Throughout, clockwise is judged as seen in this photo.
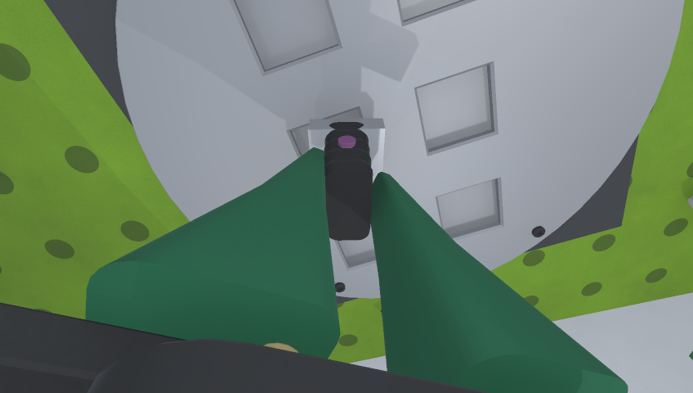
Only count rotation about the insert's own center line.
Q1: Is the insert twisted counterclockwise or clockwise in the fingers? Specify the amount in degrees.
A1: Counterclockwise, 24°
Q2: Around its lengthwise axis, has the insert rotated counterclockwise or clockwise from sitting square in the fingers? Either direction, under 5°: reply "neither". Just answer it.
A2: Counterclockwise
